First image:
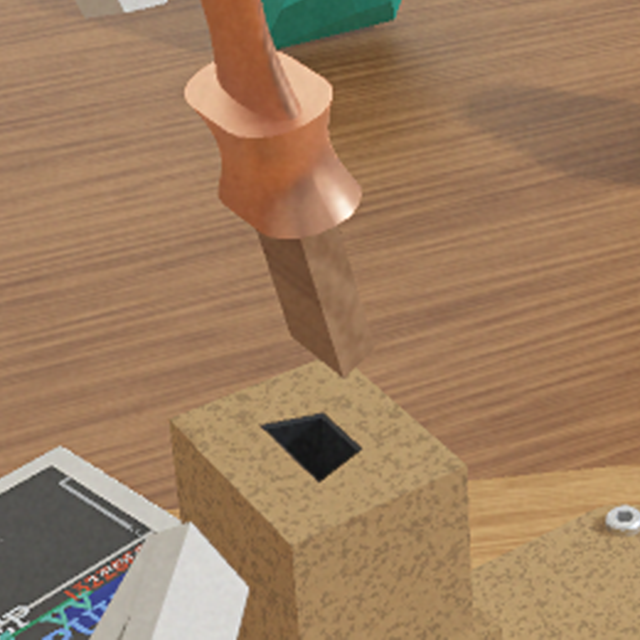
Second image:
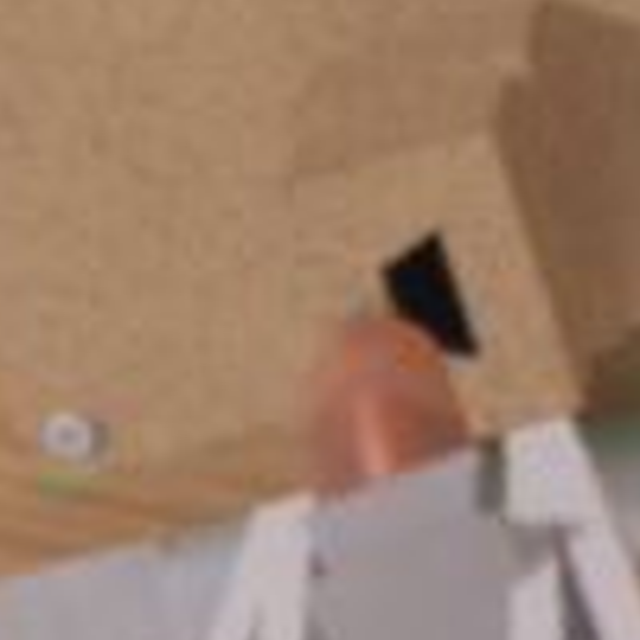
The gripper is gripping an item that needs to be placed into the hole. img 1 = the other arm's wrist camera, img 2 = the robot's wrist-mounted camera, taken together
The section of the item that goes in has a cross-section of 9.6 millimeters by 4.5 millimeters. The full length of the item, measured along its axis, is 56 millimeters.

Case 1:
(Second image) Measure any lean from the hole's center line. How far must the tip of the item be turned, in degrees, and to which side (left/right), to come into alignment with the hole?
9 degrees, right
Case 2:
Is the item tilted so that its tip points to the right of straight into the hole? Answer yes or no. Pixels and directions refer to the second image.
no
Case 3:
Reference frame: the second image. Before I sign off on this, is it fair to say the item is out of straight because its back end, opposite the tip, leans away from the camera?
No
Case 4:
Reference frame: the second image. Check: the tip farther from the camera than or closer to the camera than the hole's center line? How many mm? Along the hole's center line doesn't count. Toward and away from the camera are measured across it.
2 mm farther
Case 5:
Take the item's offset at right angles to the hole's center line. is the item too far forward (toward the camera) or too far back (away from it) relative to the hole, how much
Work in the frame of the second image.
too far back, 2 mm
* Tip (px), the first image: [337, 346]
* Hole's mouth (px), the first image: [316, 441]
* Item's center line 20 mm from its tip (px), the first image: [285, 181]
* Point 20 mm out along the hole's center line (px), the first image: [302, 266]
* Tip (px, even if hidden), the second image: [376, 350]
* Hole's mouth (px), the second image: [426, 301]
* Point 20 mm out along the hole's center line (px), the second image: [396, 388]
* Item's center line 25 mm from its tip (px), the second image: [398, 456]
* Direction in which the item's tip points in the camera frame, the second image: [-0.08, -0.17, 0.98]
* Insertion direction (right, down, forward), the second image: [0.10, -0.23, 0.97]
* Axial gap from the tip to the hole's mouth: 10 mm
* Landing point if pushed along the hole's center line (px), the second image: [392, 309]
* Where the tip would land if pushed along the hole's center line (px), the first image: [343, 431]
